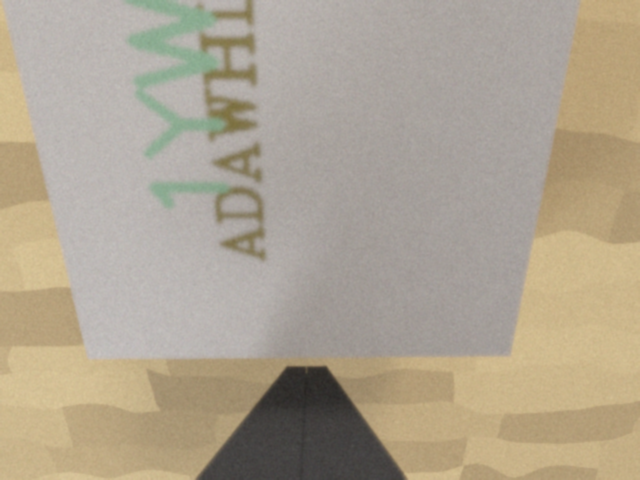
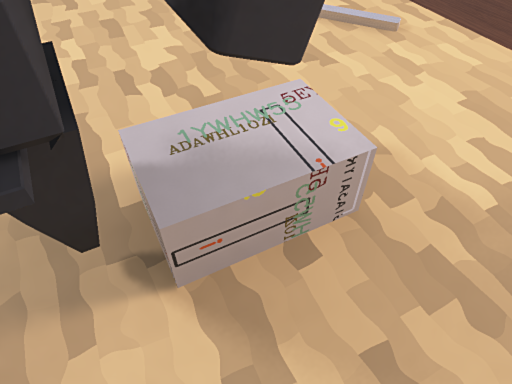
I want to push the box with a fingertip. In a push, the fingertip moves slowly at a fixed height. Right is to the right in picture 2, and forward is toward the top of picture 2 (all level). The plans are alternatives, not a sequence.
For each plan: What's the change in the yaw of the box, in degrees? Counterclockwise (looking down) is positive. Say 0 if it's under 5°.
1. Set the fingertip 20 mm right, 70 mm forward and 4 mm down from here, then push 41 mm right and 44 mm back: 26
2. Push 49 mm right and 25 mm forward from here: 0
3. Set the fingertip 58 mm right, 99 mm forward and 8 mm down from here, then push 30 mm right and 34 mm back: -21
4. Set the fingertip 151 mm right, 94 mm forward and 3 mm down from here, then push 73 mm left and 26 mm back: 10
